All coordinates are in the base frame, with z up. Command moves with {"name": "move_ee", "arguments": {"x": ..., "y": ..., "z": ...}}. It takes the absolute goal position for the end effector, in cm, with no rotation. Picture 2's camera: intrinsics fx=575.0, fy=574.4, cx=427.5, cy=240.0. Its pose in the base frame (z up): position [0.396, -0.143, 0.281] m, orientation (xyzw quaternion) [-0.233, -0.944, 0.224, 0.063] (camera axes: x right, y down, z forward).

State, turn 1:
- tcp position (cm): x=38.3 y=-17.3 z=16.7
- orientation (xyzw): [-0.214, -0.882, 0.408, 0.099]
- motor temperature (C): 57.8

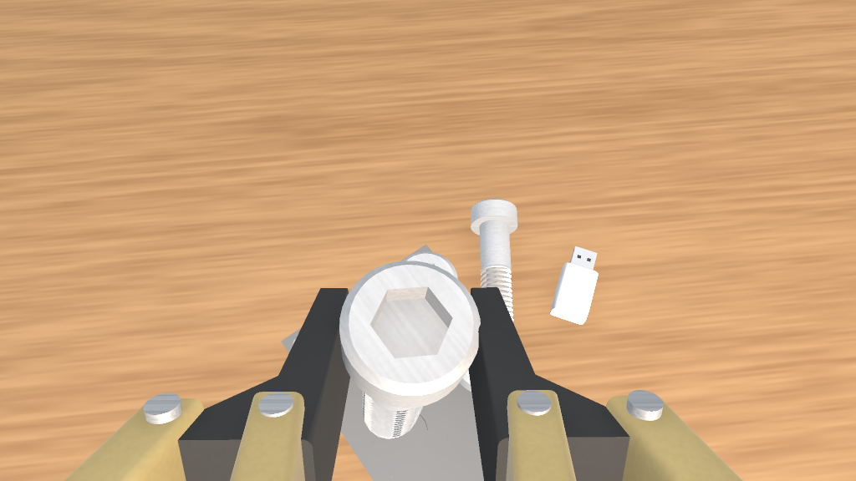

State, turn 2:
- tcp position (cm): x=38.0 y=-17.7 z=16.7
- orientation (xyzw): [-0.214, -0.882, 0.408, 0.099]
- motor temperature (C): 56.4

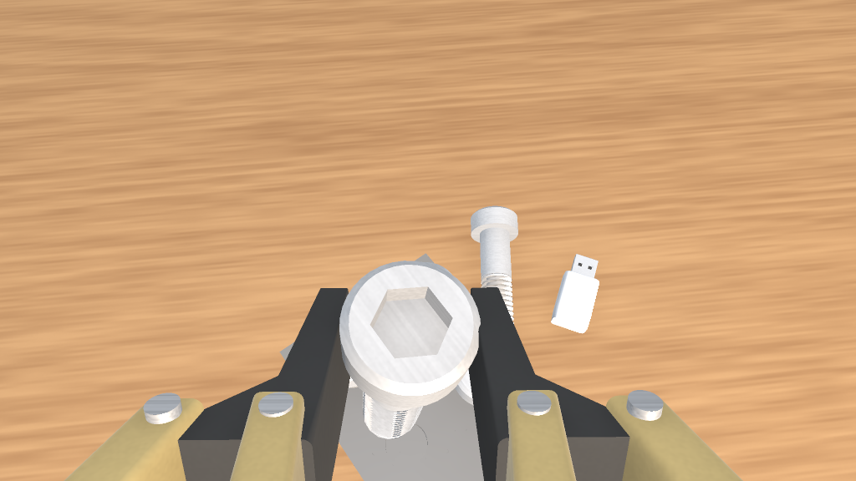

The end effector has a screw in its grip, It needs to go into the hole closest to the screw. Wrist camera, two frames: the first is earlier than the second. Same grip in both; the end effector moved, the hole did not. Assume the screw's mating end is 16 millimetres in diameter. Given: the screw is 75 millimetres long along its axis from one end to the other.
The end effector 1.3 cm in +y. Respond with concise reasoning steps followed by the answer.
Now at x=38.0 y=-17.7 z=16.7
Move by x=0.0 y=1.3 z=0.0
x: 38.0 + 0.0 = 38.0
y: -17.7 + 1.3 = -16.4
z: 16.7 + 0.0 = 16.7
=> {"name": "move_ee", "arguments": {"x": 38.0, "y": -16.4, "z": 16.7}}
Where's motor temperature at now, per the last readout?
56.4 C
